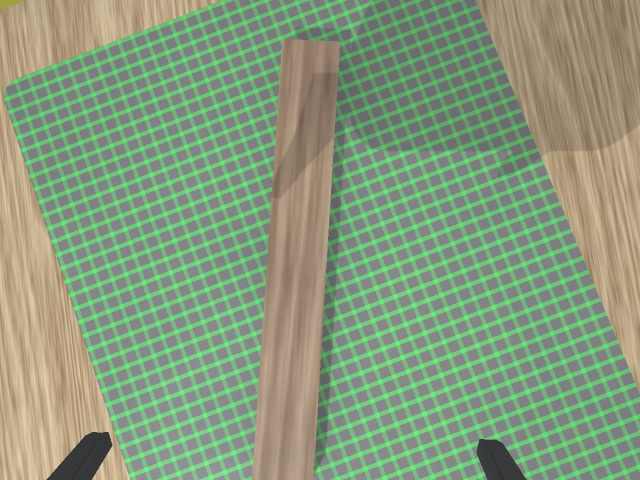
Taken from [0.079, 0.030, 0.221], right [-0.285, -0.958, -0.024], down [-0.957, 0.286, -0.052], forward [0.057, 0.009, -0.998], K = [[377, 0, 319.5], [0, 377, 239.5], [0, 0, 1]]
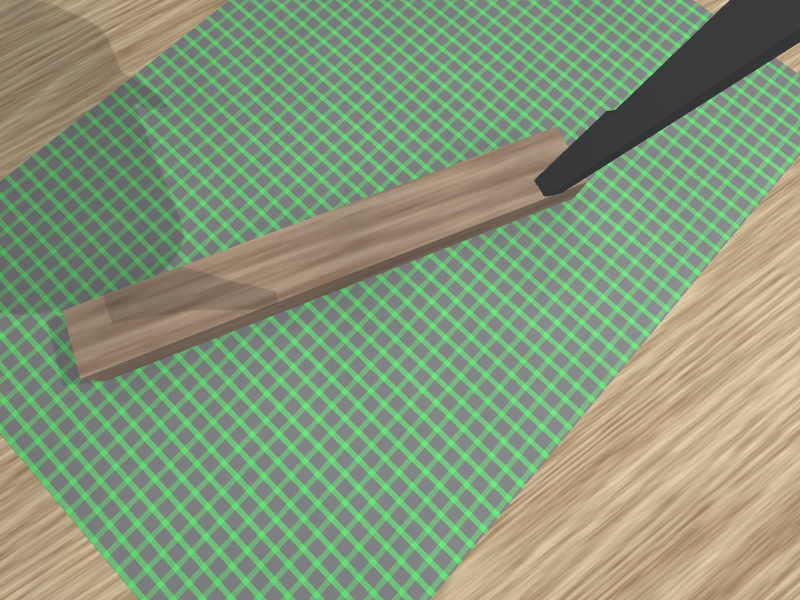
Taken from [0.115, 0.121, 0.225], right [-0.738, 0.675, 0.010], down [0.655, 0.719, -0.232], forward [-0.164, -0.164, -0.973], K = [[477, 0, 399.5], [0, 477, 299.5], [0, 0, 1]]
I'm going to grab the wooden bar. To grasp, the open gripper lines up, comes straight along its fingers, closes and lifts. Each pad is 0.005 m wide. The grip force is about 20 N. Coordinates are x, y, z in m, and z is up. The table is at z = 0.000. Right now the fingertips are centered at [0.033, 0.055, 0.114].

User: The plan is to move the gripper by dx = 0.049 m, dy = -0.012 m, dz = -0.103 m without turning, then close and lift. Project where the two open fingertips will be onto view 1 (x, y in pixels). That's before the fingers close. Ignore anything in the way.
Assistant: [215, 260] and [398, 261]

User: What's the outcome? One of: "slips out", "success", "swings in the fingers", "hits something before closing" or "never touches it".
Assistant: success

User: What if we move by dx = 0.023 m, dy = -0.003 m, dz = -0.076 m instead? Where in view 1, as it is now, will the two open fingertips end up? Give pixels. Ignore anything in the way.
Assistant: [196, 315] and [407, 317]
